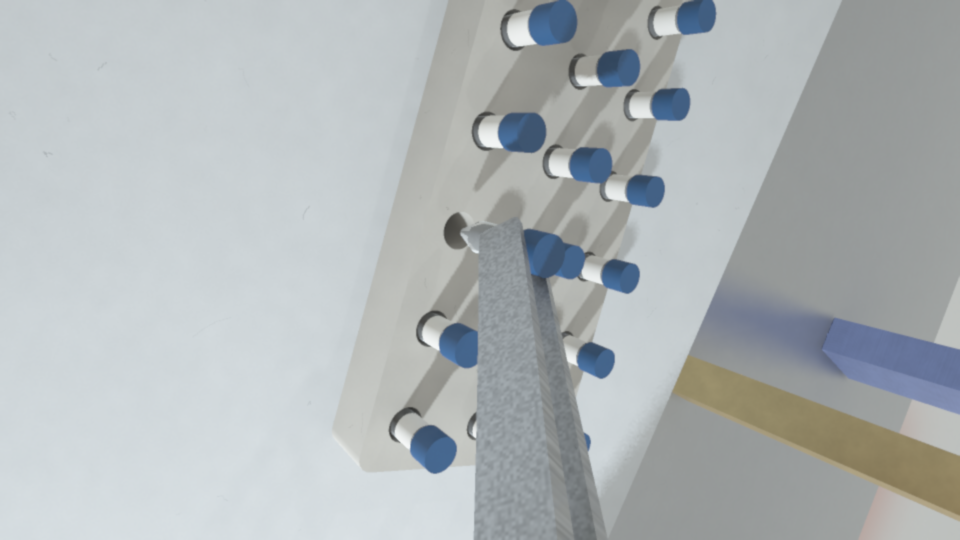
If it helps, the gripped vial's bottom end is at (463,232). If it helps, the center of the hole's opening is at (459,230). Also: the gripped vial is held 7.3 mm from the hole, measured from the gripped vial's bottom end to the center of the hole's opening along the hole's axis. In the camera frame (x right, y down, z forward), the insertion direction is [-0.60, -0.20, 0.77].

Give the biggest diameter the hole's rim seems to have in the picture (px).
38

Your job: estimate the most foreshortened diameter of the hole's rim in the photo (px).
30

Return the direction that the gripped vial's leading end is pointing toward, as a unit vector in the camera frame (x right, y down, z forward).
[-0.60, -0.20, 0.77]

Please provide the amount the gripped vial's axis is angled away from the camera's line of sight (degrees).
38

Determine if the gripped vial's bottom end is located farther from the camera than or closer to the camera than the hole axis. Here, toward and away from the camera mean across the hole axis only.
closer

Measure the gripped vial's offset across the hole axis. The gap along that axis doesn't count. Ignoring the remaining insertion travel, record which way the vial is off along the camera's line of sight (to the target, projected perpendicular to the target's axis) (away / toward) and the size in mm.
Toward, 3.8 mm
